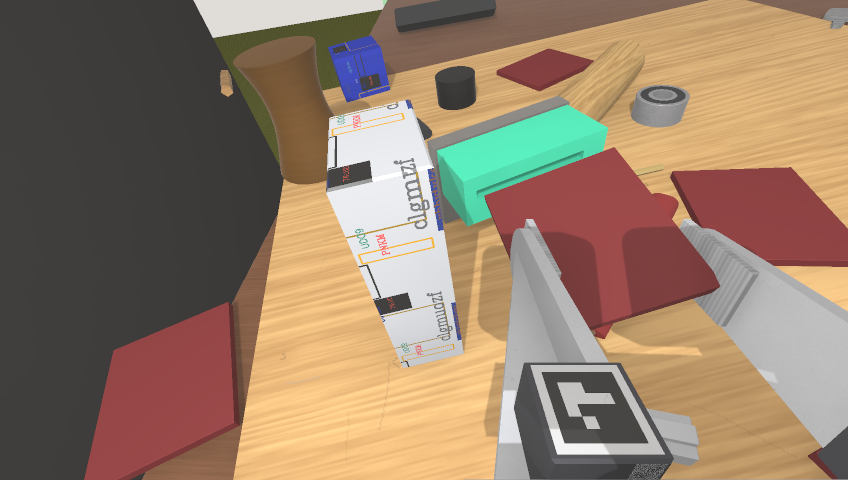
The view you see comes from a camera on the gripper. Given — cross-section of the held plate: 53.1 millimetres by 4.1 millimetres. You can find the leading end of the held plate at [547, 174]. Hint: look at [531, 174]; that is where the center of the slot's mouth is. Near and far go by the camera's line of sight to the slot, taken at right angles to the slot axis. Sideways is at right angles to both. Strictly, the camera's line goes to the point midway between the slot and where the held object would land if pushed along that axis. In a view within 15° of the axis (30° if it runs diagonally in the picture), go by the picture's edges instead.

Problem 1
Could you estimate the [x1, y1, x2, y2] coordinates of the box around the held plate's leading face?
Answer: [483, 146, 614, 201]
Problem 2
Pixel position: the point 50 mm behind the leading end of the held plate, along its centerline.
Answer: [610, 281]
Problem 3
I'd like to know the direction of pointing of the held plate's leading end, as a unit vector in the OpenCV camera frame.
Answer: [-0.21, -0.79, 0.58]
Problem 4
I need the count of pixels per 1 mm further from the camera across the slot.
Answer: 1.5
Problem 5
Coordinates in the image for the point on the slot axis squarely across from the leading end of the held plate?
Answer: [546, 187]
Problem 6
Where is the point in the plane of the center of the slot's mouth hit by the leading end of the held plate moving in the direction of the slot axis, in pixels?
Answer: [531, 161]
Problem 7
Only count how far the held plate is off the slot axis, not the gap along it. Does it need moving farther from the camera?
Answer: Yes.
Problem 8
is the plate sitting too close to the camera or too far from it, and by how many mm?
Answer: too close to the camera, 5.2 mm
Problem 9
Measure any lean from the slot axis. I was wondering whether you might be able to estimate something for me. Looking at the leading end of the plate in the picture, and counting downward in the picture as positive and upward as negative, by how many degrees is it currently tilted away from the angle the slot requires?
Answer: -15°
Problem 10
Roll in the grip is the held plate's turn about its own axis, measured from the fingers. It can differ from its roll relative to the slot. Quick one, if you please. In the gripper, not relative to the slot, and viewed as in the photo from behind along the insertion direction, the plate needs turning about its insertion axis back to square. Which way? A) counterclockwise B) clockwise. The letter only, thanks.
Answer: B
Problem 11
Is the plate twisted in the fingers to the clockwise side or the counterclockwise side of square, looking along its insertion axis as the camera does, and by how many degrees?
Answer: the counterclockwise side, 18 degrees
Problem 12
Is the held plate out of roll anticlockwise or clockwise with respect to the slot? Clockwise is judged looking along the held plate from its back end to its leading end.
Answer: Anticlockwise
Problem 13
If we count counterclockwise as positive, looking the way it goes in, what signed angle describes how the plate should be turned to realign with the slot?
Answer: -12°
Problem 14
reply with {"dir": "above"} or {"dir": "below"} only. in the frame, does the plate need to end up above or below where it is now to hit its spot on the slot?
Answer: {"dir": "below"}
